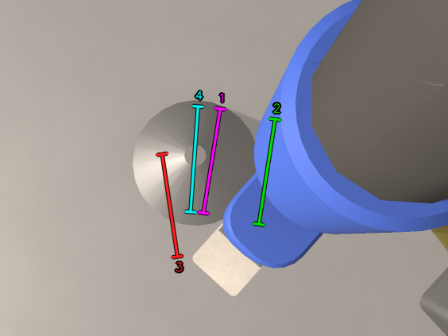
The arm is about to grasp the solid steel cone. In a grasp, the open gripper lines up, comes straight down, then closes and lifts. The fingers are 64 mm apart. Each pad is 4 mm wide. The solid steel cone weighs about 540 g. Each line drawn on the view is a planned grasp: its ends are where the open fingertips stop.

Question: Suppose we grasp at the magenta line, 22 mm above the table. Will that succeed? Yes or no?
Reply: No
